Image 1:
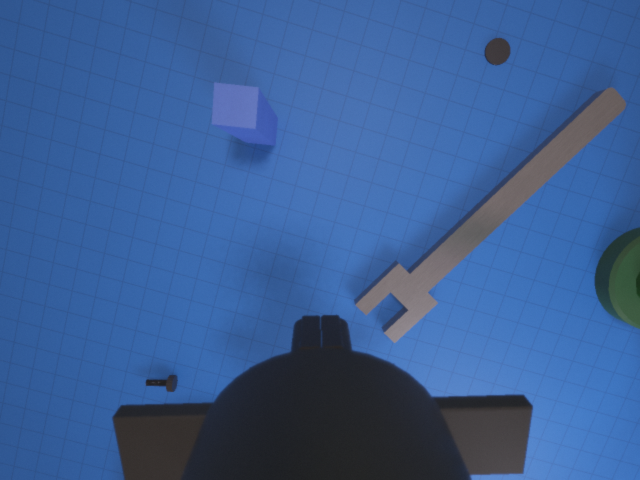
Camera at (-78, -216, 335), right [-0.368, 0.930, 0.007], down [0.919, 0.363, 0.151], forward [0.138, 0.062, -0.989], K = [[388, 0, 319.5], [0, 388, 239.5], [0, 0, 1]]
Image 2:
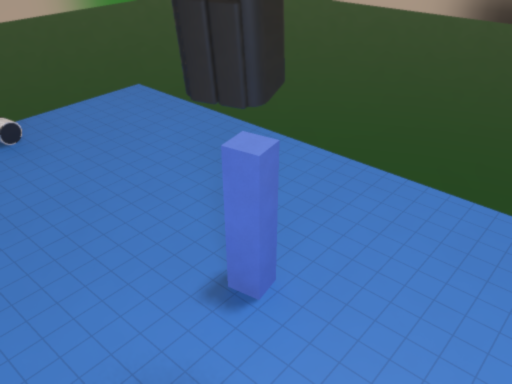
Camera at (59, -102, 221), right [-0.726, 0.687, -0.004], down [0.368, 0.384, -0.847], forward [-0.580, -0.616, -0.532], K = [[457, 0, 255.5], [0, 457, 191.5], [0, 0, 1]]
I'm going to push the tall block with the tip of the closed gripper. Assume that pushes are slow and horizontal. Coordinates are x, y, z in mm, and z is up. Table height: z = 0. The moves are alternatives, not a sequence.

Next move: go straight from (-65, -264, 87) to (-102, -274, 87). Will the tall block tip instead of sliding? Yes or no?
Yes

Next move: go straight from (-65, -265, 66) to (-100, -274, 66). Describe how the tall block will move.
It starts to tip over.
